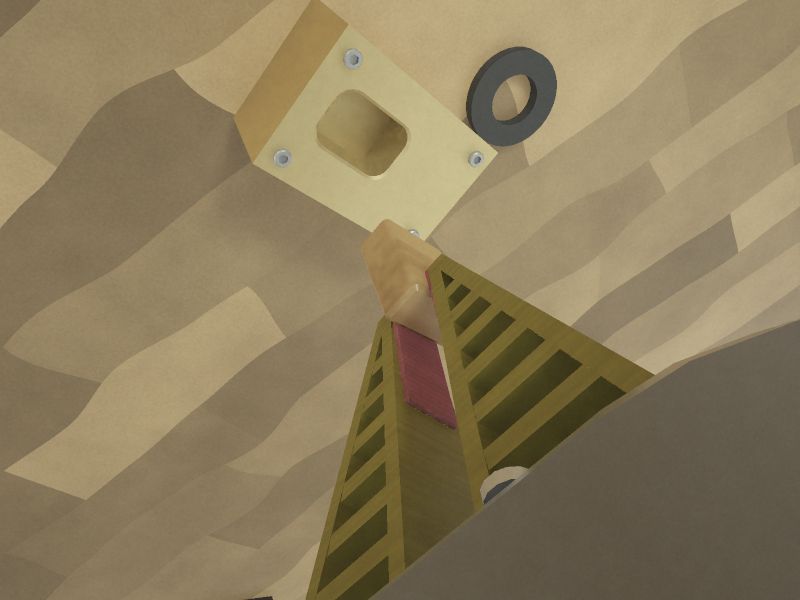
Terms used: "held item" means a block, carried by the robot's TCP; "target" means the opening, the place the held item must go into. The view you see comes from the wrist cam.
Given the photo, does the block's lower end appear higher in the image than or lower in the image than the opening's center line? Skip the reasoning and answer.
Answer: Lower
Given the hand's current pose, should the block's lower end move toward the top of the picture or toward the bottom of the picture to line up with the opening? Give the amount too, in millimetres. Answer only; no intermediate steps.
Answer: 9.7 mm up
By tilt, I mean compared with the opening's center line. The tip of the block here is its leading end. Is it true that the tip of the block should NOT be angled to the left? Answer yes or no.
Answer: no
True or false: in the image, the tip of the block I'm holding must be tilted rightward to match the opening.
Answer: False
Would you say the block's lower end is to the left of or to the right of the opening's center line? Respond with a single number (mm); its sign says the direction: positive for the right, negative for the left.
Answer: -4.9
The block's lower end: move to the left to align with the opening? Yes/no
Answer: No
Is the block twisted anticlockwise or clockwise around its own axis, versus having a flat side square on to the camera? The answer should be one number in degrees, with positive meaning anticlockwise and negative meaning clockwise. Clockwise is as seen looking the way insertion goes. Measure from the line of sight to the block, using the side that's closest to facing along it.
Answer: 29
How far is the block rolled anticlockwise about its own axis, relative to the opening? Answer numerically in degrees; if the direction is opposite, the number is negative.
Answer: 1
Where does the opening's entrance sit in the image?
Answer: (364, 137)
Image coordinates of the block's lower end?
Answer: (400, 248)
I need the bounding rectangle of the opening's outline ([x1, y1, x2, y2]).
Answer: [318, 92, 407, 176]
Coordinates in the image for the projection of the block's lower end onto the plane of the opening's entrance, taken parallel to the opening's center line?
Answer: (348, 173)
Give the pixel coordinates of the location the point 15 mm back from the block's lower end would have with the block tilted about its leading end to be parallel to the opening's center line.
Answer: (426, 286)
